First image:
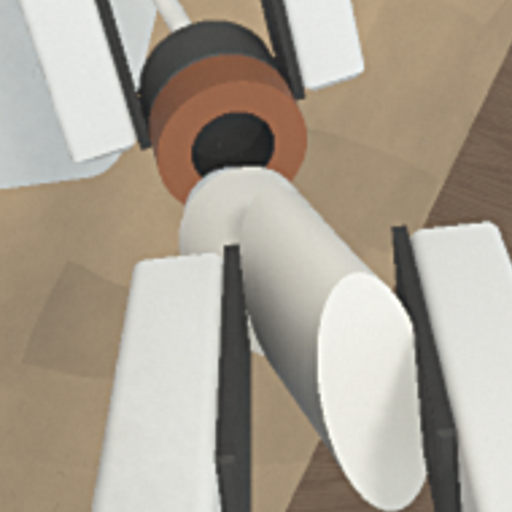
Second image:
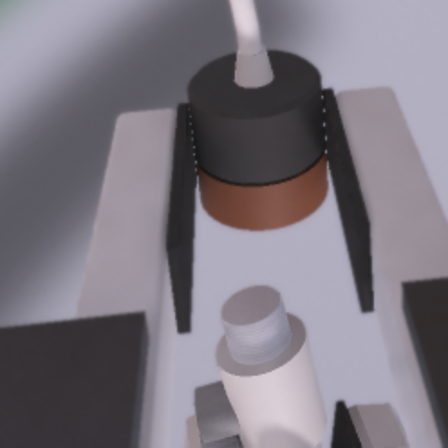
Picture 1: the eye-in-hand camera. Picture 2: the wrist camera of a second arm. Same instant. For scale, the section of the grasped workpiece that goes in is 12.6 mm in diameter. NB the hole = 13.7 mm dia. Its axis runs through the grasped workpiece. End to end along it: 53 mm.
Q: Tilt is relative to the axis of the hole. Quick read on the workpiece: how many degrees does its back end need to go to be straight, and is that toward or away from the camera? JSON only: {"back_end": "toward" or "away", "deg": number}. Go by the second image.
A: {"back_end": "away", "deg": 9}

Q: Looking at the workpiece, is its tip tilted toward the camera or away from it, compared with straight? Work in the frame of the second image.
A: away

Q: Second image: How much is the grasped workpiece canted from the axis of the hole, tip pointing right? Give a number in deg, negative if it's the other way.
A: -9

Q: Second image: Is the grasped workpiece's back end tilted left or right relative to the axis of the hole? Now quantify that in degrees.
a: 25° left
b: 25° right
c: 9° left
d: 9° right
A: d

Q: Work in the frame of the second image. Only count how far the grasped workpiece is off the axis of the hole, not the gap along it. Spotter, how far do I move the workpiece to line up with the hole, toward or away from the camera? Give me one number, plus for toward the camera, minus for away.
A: -5 mm

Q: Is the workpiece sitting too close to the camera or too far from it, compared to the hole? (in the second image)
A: Too close
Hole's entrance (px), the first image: (233, 149)
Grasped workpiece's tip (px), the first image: (224, 208)
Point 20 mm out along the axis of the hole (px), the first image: (260, 218)
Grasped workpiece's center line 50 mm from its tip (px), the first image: (363, 379)
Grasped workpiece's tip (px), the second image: (250, 304)
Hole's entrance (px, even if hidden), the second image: (264, 188)
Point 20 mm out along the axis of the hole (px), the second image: (271, 272)
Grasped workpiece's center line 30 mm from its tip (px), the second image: (286, 437)
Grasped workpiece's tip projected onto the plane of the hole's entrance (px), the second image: (240, 208)
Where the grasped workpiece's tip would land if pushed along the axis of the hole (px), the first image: (197, 130)
